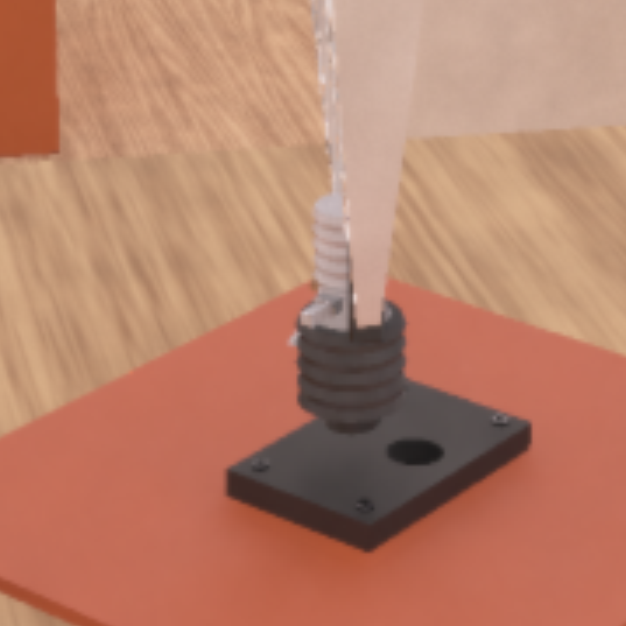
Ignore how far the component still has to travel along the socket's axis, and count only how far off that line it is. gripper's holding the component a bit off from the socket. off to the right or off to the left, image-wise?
to the left
